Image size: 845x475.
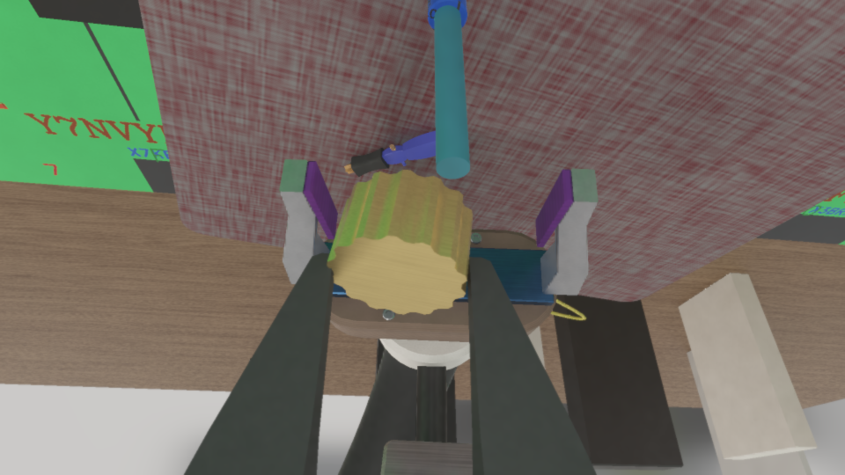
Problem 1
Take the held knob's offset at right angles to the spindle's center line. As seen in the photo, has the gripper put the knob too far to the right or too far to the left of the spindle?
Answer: It has put it too far to the left.
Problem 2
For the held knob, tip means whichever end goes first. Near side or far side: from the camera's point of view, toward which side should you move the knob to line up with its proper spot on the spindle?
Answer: Near side
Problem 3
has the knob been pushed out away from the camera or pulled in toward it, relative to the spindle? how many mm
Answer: pushed out away from the camera, 0.9 mm
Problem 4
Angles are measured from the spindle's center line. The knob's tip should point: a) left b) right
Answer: a
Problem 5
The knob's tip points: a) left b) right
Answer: b
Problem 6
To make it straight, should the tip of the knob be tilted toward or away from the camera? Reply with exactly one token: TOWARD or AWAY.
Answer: TOWARD
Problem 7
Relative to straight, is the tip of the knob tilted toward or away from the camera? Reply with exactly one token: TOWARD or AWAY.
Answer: AWAY
